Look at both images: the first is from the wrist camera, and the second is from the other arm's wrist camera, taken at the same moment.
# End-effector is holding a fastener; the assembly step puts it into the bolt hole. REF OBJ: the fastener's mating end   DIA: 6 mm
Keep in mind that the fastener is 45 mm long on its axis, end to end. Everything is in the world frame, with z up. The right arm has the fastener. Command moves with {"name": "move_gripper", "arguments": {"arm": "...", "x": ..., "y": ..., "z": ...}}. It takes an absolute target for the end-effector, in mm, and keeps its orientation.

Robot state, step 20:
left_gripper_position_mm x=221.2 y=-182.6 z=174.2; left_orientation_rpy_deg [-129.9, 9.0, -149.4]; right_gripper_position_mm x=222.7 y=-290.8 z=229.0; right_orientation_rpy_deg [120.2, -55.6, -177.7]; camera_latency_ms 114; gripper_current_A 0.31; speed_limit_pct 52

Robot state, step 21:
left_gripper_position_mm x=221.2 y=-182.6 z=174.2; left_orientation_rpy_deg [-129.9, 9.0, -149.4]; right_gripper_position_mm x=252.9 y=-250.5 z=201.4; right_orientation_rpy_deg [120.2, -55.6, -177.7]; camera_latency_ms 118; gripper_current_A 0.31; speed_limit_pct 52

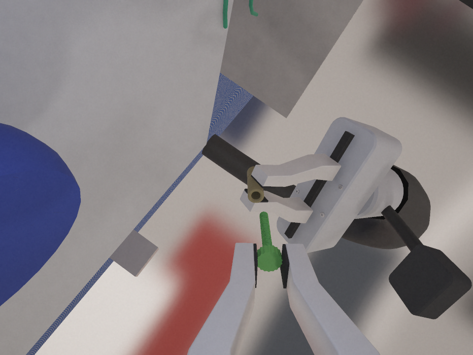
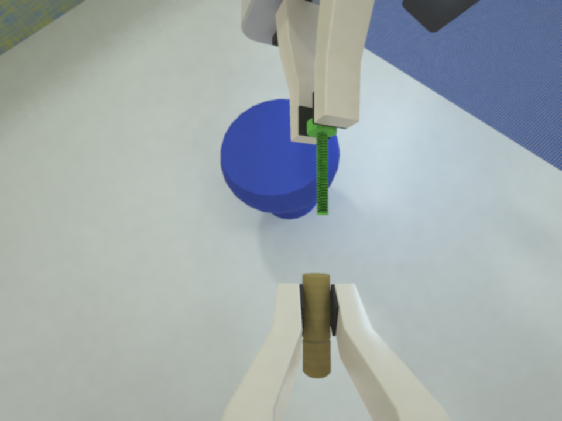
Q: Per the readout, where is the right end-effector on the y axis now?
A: -250.5 mm

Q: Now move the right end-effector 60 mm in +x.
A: {"name": "move_gripper", "arguments": {"arm": "right", "x": 312.9, "y": -250.5, "z": 201.4}}

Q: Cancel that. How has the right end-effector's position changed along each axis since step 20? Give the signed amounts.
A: x=30.2 y=40.3 z=-27.6
